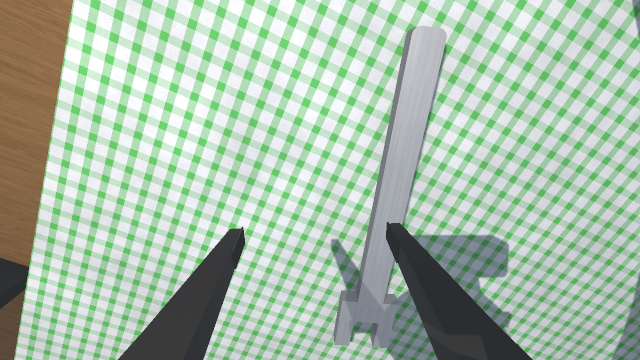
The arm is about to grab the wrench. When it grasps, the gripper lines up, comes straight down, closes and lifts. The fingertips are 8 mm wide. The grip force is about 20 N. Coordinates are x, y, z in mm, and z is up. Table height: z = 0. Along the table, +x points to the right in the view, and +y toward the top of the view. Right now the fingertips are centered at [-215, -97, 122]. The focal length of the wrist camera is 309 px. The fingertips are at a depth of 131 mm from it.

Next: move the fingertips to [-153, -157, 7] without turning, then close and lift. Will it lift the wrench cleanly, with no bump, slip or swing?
Yes.

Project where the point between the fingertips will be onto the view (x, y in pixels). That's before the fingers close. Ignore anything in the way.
[386, 222]

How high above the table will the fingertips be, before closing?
7 mm
